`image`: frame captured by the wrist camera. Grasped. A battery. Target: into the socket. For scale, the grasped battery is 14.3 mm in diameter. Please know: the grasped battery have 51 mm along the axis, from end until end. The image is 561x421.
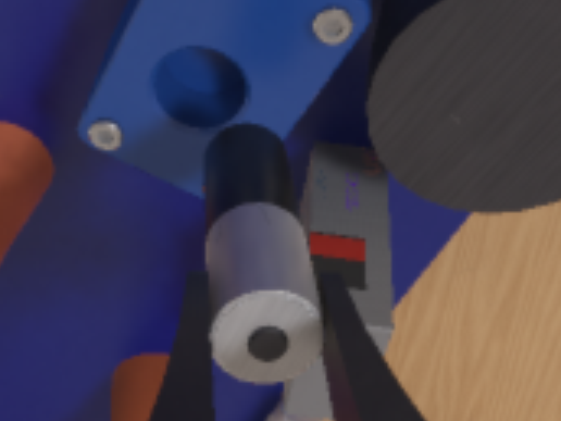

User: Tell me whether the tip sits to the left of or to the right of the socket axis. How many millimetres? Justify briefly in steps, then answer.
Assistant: Tip at [245, 161], socket at [199, 92]
Gap along the axis ≈ 18.2 mm
Pushed straight in, it lands at [253, 101]
Its miss has a component of 55.0 px to the right
Scale that way ≈ 5.44 px/mm
Offset = 55.0 / 5.44 = 10.1 mm
Final answer: right, 10.1 mm
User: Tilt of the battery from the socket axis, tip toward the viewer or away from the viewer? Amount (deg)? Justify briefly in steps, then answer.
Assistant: Tip at [245, 161]
50 mm back along its center line: [267, 340]
If it were straight, that would be at [212, 396]
The difference has a component of 55.6 px toward the viewer
At about 5.06 px/mm, that's 55.6 / 5.06 = 11.0 mm
Its tail end leans asin(11.0 / 50) = 13° that way, so its tip points away from the viewer
Final answer: away, 13°
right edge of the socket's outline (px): [245, 100]
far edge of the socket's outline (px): [193, 130]
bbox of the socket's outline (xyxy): [153, 51, 245, 131]
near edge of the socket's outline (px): [205, 51]
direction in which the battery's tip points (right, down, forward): [0.01, -0.56, 0.83]
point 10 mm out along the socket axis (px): [192, 124]
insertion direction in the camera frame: [0.14, -0.71, 0.69]
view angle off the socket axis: 34°
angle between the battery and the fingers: 0°
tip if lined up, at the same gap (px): [186, 152]
